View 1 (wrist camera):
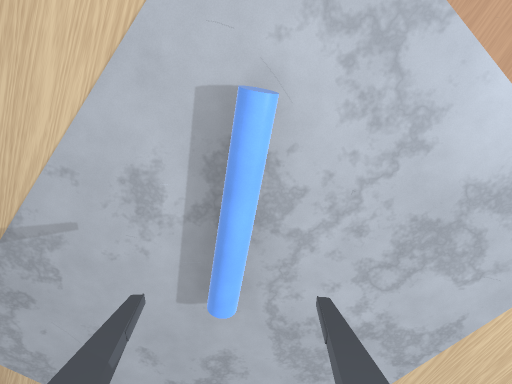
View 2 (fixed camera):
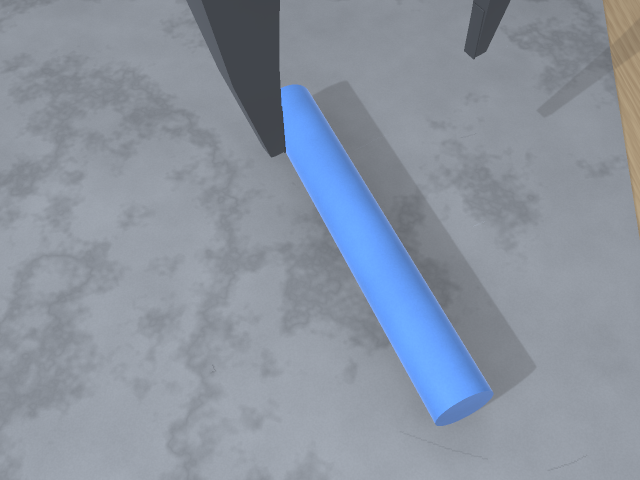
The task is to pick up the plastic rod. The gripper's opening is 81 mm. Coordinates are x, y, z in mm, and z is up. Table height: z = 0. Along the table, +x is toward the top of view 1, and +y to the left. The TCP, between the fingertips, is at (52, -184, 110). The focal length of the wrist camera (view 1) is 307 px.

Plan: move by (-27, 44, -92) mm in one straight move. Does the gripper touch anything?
Yes.

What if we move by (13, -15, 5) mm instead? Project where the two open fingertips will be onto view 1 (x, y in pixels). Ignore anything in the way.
(171, 284) and (354, 287)

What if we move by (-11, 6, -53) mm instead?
(165, 251) and (291, 253)
